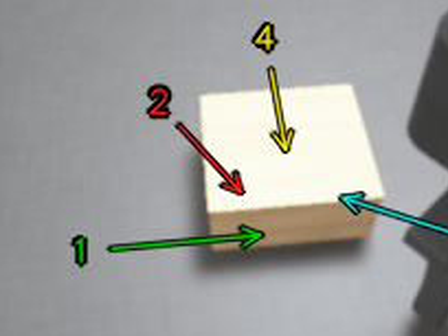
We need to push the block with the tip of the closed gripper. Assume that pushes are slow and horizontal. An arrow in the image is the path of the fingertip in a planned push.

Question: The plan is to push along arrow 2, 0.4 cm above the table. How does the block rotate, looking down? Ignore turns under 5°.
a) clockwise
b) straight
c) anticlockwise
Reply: c
